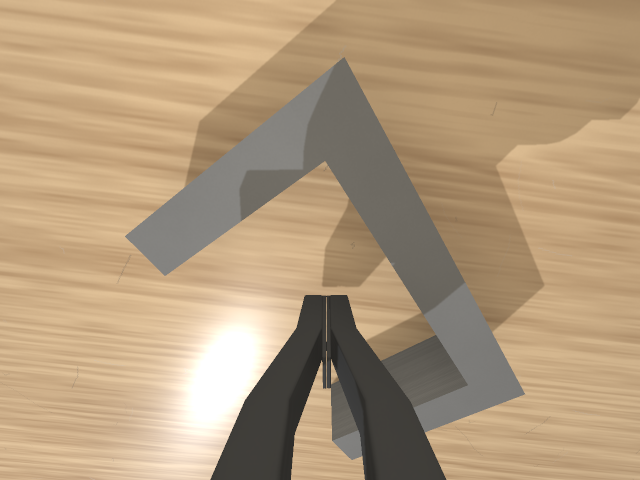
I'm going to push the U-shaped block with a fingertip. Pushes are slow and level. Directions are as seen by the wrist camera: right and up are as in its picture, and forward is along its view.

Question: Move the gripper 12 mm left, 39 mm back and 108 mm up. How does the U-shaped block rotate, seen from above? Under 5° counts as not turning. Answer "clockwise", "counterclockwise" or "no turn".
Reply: clockwise

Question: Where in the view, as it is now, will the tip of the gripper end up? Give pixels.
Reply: (293, 29)

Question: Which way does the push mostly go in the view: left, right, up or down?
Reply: up

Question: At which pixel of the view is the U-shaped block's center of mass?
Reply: (372, 287)

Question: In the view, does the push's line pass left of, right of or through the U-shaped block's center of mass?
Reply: Left of it
